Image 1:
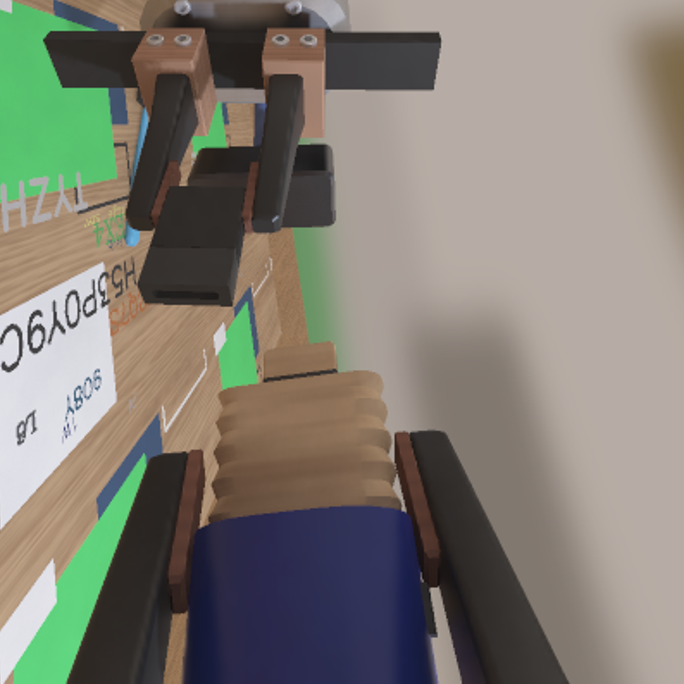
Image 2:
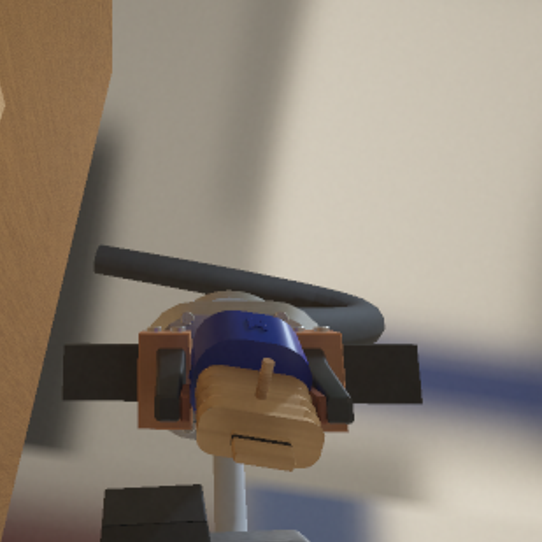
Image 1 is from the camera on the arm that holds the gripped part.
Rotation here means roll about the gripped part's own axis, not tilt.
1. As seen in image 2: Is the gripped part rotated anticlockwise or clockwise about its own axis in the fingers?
clockwise
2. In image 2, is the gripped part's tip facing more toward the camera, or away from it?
toward
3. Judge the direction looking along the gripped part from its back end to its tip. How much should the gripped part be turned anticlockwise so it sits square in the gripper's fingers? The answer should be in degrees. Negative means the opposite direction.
-10
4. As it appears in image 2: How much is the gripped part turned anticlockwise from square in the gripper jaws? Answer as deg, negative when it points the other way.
-10
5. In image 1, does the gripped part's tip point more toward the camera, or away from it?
away
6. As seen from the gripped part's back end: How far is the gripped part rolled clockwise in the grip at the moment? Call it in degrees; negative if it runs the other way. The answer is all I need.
-10
